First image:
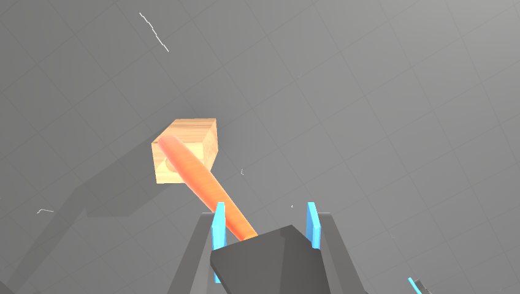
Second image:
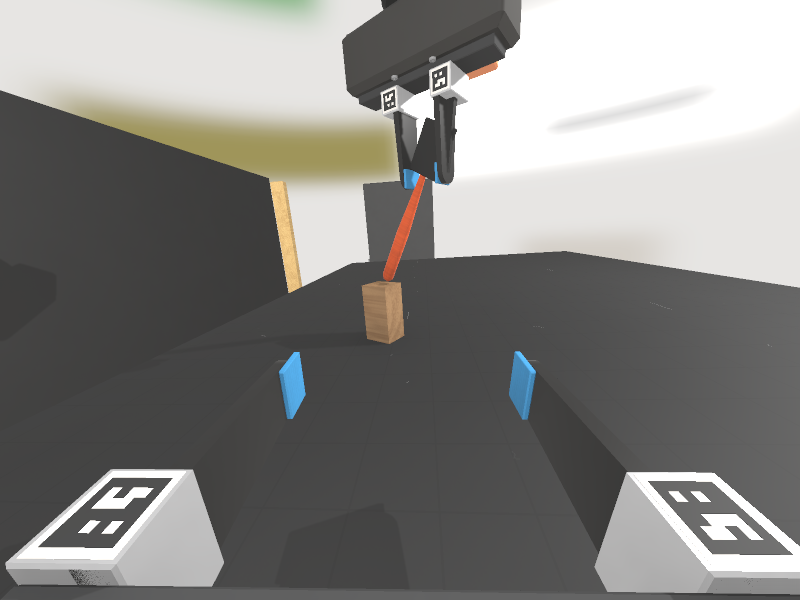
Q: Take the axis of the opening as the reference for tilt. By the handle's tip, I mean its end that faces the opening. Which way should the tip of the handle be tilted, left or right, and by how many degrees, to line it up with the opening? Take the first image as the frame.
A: Right, 29 degrees
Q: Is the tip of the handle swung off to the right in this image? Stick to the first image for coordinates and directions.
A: No.
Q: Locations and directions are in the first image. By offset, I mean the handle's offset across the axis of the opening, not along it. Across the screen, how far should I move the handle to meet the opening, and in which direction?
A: 5.4 mm to the right
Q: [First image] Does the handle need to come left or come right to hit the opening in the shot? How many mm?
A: Right, 5.4 mm
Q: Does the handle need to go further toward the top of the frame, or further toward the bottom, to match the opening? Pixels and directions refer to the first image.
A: Further toward the bottom
